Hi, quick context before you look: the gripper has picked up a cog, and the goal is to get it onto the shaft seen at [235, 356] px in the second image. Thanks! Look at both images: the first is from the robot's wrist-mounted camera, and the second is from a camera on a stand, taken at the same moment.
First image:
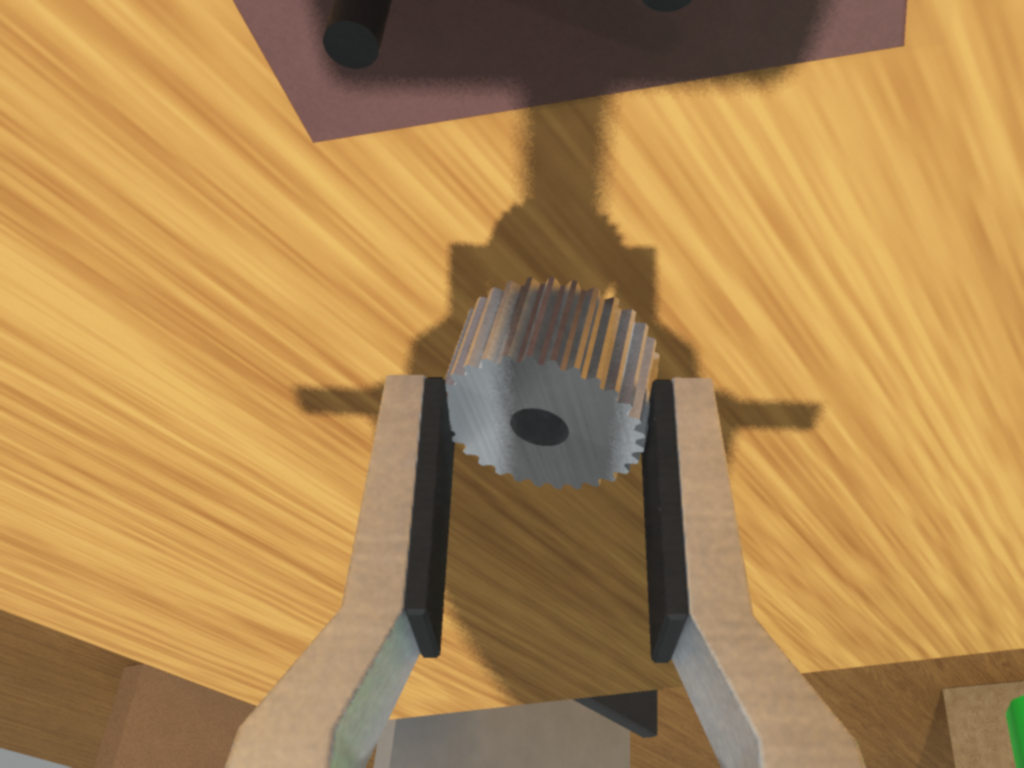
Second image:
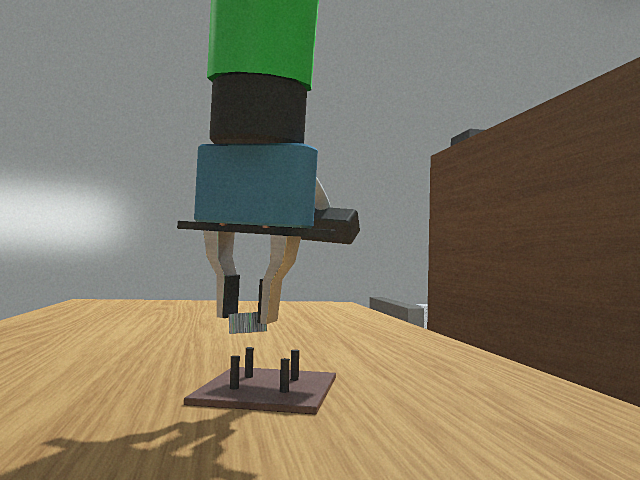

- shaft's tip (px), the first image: (351, 45)
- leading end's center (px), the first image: (560, 349)
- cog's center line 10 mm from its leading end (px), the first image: (544, 406)
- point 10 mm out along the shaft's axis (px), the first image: (336, 98)
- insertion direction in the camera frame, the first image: [0.08, -0.83, 0.56]
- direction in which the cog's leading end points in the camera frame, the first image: [0.23, -0.75, 0.62]
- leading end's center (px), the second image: (248, 332)
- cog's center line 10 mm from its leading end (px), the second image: (247, 318)
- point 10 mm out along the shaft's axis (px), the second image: (235, 343)
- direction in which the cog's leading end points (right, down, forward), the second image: [0.07, 0.98, -0.18]
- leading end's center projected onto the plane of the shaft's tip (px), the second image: (247, 367)
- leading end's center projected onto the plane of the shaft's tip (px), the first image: (568, 218)
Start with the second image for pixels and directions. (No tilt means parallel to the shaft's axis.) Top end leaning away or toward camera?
away
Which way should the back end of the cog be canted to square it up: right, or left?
It should be canted right.
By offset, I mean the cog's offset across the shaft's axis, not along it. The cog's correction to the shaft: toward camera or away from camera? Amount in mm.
Away from camera, 39 mm.
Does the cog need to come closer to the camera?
No.
